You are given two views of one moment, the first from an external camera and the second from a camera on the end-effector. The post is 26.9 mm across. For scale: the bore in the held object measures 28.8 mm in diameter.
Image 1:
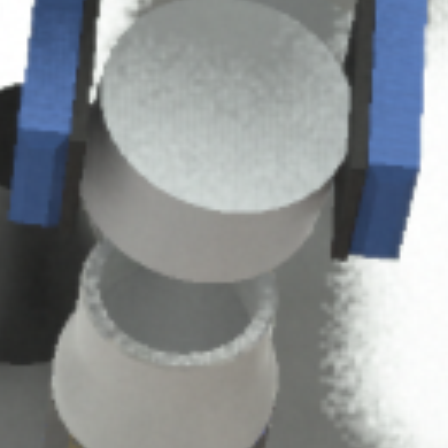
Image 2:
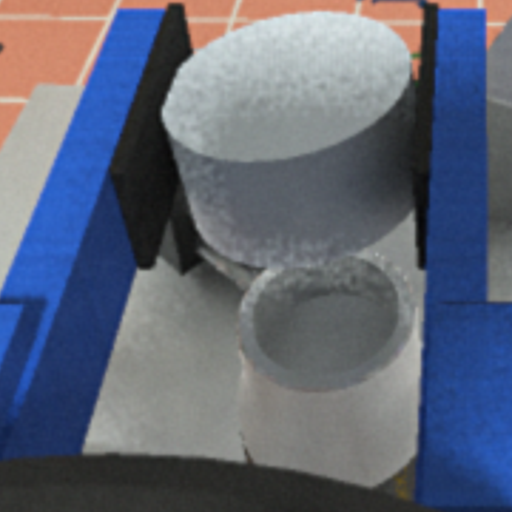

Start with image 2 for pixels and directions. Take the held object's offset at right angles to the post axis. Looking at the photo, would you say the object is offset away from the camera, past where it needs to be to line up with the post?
Yes

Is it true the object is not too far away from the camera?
No

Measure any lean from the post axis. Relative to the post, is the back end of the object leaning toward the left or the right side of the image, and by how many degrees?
Toward the left side, 5 degrees

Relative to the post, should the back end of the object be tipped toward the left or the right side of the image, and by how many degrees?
Toward the right side, 5 degrees

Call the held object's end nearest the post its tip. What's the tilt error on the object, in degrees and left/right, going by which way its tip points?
5° right

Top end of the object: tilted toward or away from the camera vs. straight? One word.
away

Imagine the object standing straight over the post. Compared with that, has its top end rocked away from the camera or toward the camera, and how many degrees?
Away from the camera, 6 degrees.
